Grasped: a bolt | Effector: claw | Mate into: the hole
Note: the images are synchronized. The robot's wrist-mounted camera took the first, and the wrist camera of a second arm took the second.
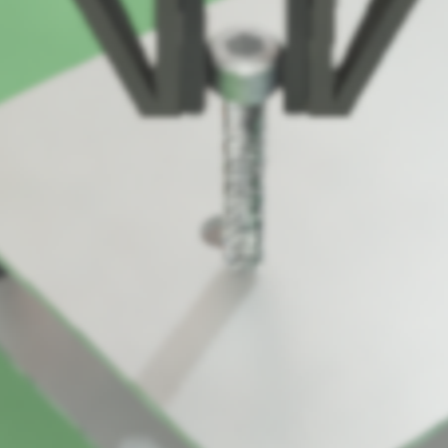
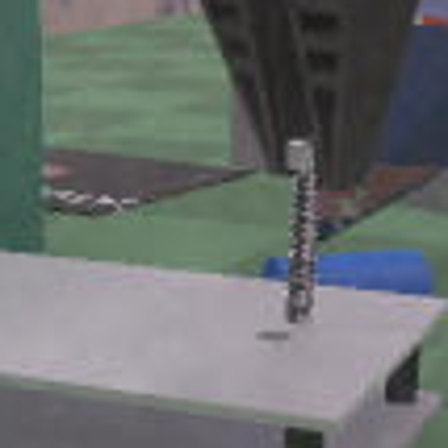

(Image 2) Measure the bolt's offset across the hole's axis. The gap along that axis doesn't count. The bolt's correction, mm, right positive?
-3.3 mm
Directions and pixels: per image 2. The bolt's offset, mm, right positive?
3.3 mm
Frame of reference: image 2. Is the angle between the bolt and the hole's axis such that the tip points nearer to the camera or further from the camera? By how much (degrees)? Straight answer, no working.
Nearer, 1°
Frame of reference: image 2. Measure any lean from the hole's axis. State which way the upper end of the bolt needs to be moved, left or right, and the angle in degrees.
Left, 2 degrees
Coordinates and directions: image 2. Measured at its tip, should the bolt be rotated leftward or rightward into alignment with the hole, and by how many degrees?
Rightward, 2°
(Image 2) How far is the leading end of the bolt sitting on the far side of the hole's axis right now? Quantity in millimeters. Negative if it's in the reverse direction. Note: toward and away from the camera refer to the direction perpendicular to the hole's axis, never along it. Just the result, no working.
4.2
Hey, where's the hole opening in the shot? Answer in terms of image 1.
(225,231)
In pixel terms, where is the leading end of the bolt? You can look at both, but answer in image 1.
(243,260)
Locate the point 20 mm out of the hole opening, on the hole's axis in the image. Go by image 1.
(224,64)
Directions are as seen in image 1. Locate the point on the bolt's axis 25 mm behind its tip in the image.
(244,51)
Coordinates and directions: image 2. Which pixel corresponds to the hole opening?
(273,336)
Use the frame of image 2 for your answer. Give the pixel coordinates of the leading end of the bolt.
(297,321)
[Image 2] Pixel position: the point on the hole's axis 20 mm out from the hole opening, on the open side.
(277,194)
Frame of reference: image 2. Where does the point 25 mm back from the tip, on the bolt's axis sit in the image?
(309,144)
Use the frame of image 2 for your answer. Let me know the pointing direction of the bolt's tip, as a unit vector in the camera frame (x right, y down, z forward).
[-0.04, 0.95, 0.30]
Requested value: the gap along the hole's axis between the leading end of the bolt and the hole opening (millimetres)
1.0 mm
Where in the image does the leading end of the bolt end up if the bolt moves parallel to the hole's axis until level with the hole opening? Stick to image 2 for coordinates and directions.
(297,328)
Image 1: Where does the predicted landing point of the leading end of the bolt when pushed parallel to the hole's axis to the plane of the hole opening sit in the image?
(243,268)
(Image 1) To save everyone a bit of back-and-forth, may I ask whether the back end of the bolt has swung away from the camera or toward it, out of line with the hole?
Toward
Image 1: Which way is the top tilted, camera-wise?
Toward the camera.
